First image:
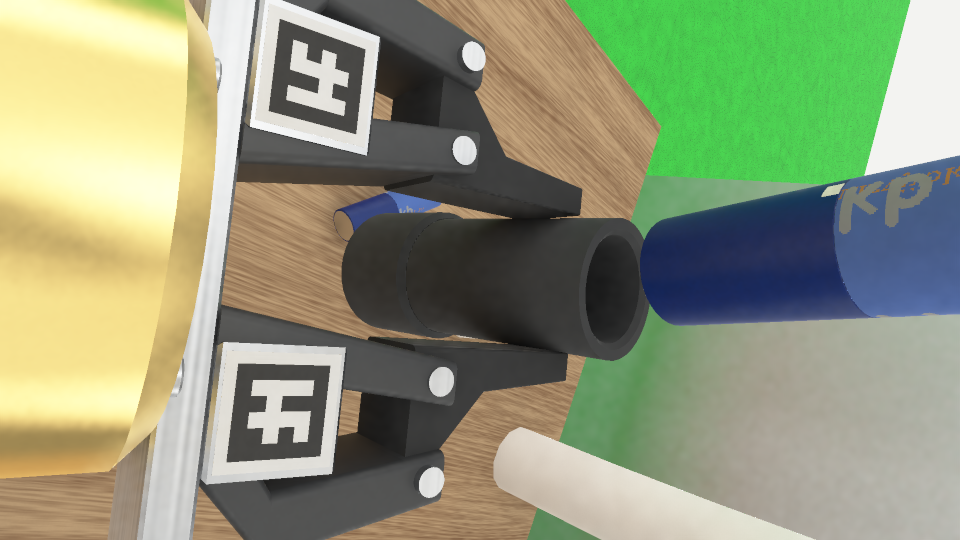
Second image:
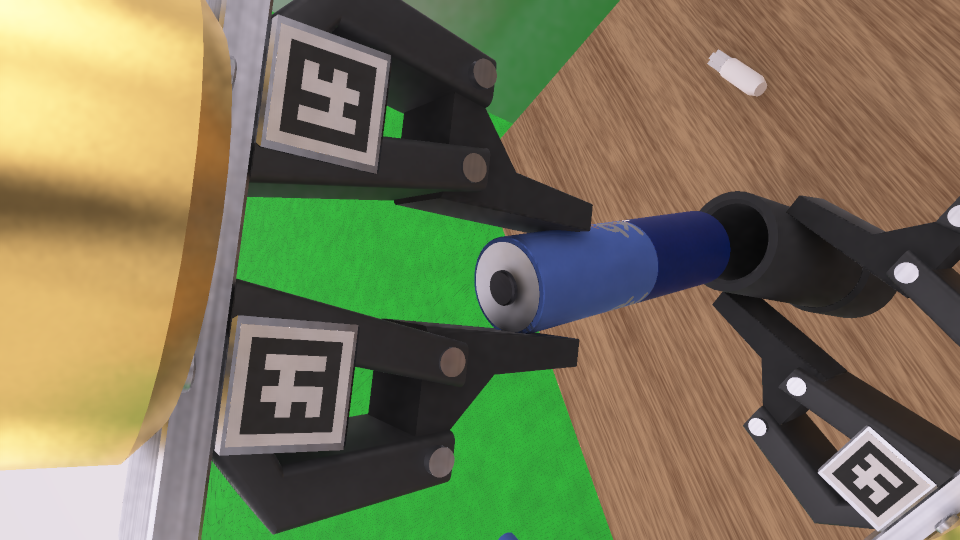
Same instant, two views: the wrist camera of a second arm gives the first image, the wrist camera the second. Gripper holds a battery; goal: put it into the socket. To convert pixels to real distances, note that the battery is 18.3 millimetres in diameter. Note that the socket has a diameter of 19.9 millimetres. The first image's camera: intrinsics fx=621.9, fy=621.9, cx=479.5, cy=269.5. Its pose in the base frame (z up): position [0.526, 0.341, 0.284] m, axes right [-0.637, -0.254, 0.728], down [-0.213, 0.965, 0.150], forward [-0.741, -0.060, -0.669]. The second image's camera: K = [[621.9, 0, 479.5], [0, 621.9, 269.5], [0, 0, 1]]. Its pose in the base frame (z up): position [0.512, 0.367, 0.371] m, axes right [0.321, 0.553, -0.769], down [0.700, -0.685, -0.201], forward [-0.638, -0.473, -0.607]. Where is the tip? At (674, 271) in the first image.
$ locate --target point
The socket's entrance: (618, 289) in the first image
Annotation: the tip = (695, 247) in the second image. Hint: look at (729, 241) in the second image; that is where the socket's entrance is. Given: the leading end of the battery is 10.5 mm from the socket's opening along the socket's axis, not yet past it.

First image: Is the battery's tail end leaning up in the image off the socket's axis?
Yes
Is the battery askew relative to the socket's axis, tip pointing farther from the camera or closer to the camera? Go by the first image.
Farther
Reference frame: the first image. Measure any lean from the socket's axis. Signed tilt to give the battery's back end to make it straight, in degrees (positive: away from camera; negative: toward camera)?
+14°
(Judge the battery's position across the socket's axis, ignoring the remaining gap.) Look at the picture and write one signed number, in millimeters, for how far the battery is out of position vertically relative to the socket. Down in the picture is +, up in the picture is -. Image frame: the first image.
-3.8 mm
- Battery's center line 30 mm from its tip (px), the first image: (864, 247)
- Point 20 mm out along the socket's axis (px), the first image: (730, 298)
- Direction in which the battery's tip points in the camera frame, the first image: [-0.57, 0.11, 0.82]
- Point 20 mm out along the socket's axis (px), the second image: (679, 228)
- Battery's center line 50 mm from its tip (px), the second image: (561, 275)
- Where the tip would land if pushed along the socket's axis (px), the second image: (721, 253)
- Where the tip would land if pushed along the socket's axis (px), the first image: (619, 268)
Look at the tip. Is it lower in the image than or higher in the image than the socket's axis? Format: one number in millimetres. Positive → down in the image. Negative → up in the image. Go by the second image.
3.6
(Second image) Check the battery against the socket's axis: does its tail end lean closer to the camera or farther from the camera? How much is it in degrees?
Closer, 10°
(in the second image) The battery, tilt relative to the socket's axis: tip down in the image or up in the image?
Up
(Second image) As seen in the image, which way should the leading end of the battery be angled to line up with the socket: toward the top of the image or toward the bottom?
bottom
